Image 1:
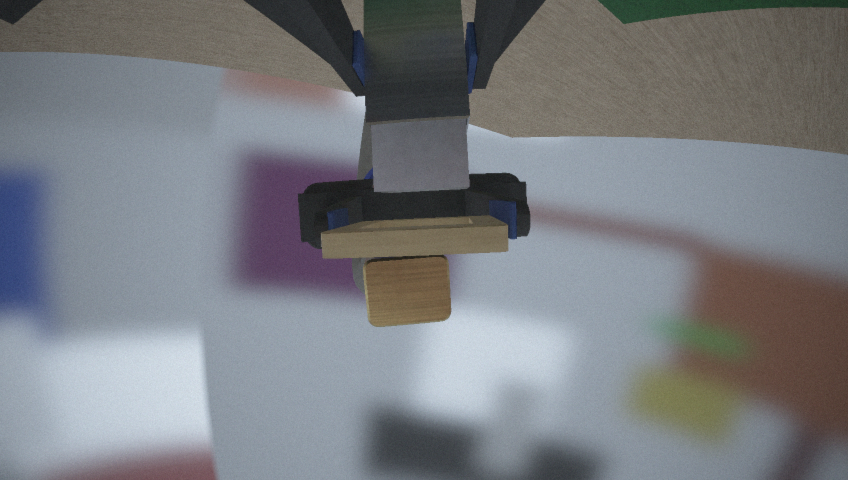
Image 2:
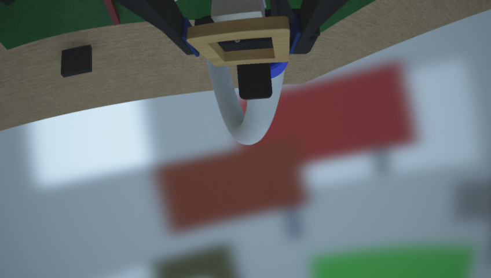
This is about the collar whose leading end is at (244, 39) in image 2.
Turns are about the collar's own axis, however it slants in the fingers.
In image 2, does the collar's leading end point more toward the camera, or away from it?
Away
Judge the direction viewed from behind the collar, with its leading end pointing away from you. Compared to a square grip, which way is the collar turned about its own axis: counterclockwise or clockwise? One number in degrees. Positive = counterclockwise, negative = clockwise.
8
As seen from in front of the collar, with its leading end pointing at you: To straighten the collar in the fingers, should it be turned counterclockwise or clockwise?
Counterclockwise
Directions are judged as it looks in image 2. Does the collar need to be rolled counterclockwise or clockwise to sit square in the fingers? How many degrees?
Clockwise, 8°
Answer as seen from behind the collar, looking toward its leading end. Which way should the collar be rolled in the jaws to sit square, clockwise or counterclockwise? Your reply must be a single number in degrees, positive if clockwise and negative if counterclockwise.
8
